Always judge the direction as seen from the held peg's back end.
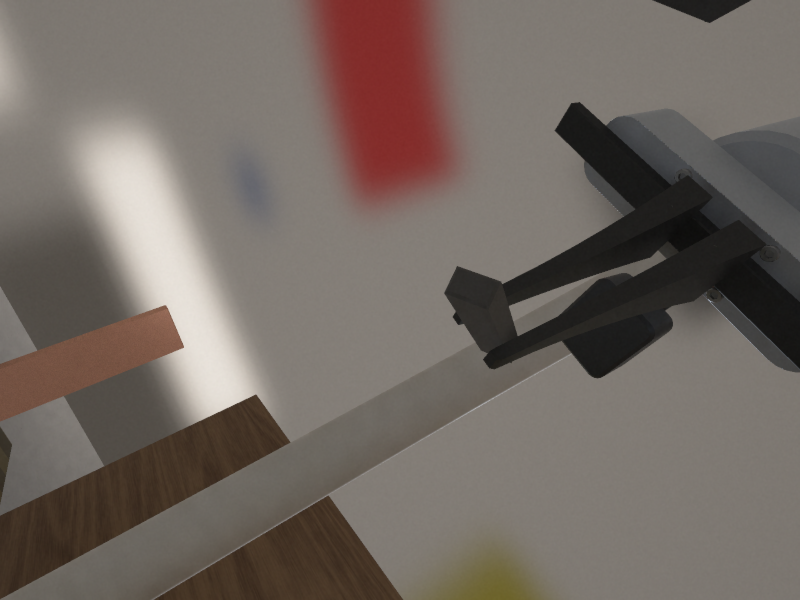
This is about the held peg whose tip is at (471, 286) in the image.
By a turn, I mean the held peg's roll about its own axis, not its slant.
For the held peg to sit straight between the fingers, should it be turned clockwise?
No
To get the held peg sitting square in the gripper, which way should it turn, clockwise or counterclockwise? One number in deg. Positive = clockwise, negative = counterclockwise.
-31
